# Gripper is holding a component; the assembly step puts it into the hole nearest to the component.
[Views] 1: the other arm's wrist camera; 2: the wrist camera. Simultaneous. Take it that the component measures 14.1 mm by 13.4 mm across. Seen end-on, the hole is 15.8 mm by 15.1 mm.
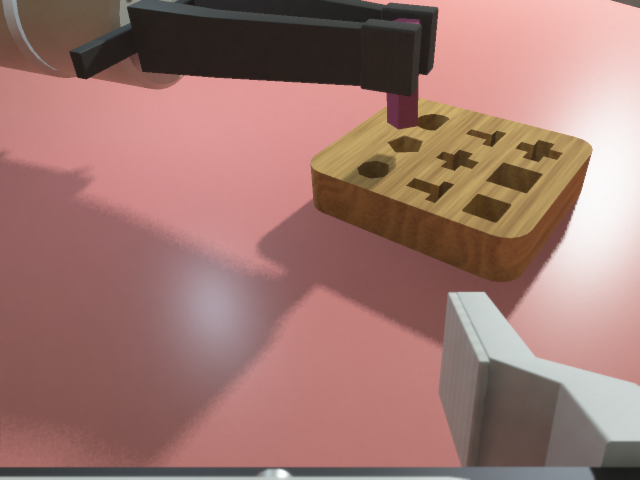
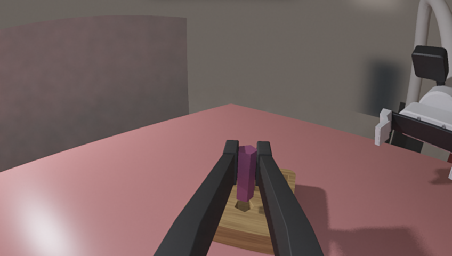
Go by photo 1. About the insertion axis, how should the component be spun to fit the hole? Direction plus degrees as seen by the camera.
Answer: CW 13°

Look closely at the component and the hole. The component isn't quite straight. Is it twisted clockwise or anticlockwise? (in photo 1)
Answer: anticlockwise

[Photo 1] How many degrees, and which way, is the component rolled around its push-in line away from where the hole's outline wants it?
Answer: 13° counterclockwise.

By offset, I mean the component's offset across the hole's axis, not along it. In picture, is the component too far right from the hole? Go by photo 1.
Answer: No
